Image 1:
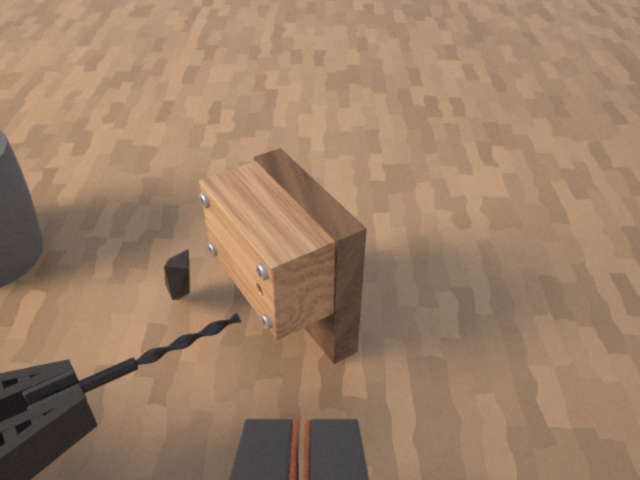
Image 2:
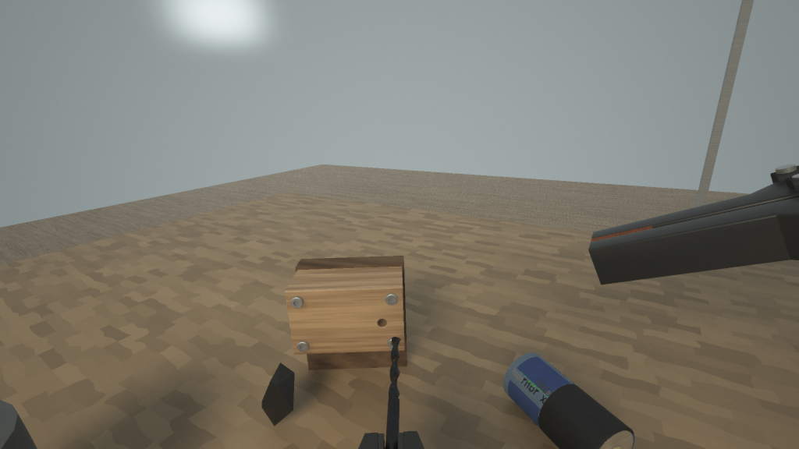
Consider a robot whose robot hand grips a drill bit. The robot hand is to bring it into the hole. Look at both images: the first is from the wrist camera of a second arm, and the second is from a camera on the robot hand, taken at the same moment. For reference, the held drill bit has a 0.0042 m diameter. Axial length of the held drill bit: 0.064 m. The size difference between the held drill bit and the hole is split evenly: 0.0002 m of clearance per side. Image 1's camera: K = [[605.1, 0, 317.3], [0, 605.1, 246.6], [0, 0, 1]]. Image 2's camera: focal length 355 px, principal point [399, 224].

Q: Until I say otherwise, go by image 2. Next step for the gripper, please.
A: Move the drill bit 6.8 mm left. Then guide it straight in.
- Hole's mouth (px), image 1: [259, 290]
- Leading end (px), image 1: [238, 317]
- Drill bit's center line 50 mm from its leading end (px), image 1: [89, 383]
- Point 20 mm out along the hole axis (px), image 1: [207, 313]
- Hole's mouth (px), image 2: [382, 323]
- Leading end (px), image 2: [396, 338]
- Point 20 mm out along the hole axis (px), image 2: [380, 349]
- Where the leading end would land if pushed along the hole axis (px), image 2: [396, 324]
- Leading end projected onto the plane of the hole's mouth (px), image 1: [269, 303]
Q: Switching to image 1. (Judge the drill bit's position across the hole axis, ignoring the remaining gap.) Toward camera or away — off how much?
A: 3.9 mm toward the camera.
